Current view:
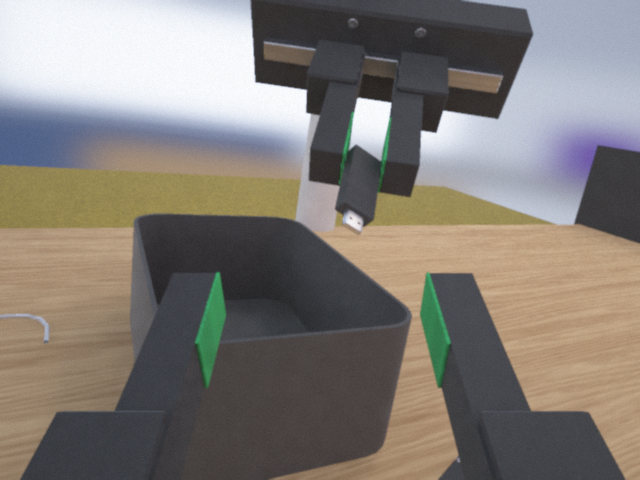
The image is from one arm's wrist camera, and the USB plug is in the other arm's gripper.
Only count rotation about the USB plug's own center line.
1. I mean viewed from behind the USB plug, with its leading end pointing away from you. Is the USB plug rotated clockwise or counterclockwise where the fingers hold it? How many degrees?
counterclockwise, 31 degrees
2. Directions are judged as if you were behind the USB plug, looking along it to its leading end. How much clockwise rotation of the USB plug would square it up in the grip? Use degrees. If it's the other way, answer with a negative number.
31
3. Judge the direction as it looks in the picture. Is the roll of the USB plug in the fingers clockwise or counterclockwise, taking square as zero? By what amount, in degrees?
clockwise, 31 degrees
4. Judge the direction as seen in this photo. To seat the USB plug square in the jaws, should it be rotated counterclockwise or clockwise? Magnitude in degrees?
counterclockwise, 31 degrees
